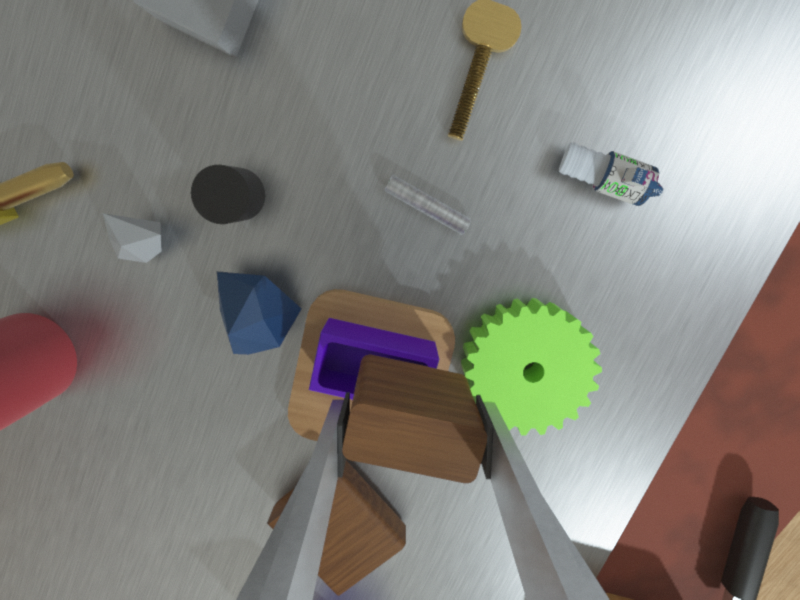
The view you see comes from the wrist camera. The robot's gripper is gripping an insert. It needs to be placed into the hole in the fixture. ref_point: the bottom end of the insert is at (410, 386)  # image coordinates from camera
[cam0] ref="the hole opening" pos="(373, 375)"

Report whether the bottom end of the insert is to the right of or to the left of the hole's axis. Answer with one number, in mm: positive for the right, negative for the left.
13
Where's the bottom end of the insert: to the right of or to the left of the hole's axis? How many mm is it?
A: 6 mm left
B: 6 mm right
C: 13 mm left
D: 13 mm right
D
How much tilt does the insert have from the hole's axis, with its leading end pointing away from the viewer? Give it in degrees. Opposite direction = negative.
0
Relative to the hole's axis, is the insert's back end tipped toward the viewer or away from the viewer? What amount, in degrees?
0°
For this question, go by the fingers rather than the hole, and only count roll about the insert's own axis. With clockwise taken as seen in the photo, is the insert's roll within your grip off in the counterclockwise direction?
No
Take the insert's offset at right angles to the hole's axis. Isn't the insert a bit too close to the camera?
No
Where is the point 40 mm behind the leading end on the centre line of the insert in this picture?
(414, 442)
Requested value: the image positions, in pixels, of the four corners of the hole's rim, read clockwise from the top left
(325, 340), (431, 364), (420, 408), (315, 385)
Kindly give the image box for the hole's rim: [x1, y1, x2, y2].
[315, 340, 431, 408]
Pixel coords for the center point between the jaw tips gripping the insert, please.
(412, 416)
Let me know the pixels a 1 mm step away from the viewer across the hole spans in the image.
2.8
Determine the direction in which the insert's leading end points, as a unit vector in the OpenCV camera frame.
[-0.01, -0.21, 0.98]
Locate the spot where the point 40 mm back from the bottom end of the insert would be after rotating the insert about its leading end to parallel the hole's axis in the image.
(414, 441)
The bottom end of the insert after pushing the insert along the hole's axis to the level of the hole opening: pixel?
(410, 383)
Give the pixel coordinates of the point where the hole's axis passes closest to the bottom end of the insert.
(373, 377)
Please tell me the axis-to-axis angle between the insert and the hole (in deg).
0°
